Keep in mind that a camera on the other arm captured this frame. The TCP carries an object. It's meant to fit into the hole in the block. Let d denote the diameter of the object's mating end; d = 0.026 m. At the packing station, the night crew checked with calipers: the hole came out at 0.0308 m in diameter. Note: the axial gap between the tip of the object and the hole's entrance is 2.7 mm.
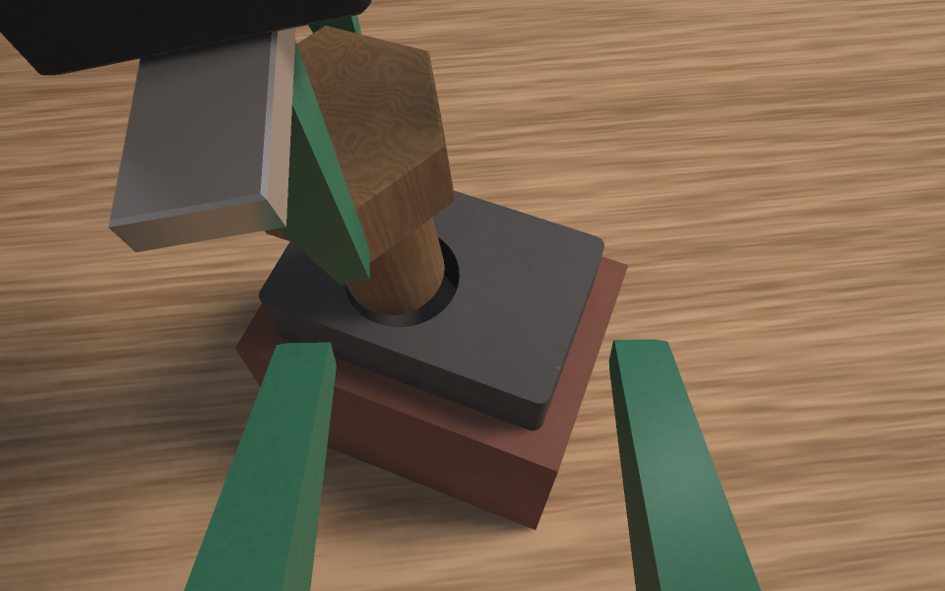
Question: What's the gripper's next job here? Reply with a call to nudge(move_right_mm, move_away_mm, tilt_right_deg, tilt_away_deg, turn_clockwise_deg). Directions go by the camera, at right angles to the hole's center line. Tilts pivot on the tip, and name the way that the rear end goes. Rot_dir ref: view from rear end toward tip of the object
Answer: nudge(1.4, -0.4, 6, 4, 0)
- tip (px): (395, 269)
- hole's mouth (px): (401, 275)
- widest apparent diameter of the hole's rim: 116 px
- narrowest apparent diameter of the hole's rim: 99 px
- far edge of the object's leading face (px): (388, 227)
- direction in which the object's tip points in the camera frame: [0.08, 0.41, 0.91]
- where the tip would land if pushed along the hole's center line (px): (396, 274)
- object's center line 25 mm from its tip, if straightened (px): (385, 214)
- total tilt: 7 deg
